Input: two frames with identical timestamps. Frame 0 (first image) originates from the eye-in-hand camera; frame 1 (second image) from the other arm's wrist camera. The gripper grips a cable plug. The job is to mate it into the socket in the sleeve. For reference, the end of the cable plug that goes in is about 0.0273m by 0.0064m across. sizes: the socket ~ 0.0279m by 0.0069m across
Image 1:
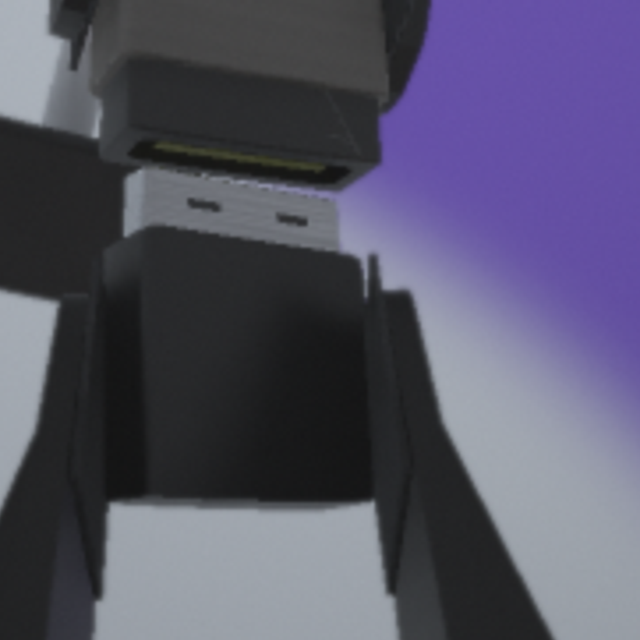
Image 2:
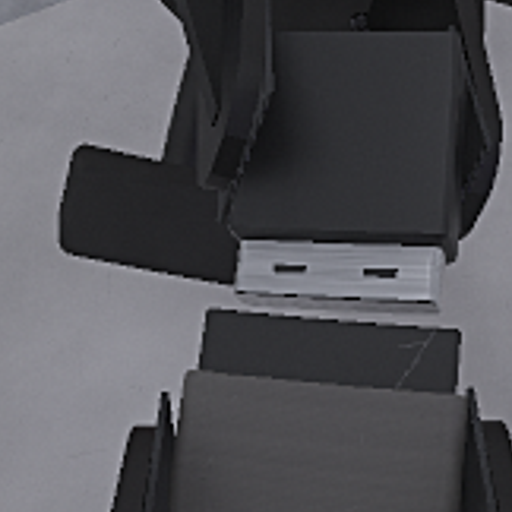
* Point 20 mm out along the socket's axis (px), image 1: (245, 325)
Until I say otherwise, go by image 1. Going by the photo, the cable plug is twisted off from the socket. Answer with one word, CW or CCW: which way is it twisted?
CW
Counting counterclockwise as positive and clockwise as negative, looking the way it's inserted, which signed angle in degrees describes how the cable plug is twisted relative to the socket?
-7°
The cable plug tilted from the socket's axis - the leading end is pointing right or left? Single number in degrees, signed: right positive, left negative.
0
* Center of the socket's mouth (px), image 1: (242, 163)
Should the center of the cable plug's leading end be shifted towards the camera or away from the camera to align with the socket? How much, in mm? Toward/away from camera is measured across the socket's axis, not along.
2.1 mm towards
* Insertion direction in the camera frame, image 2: [-0.10, 0.86, -0.50]
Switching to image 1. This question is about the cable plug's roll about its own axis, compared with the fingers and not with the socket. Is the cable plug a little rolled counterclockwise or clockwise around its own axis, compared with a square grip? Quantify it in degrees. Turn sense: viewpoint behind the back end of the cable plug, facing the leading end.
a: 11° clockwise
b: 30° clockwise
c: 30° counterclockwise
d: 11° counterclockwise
b
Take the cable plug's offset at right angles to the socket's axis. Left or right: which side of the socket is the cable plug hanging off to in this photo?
left
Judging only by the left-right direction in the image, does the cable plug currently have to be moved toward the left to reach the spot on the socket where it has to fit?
No
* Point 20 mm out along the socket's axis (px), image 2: (351, 190)
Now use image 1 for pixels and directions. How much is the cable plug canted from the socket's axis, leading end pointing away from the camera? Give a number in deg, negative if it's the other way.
0
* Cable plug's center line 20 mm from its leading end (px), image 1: (238, 352)
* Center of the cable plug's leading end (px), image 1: (234, 191)
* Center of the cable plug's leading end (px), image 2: (336, 305)
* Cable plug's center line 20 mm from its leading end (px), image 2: (352, 165)
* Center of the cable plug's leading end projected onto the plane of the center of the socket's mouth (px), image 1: (234, 169)
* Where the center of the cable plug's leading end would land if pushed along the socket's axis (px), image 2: (334, 325)
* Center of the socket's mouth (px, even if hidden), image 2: (335, 330)
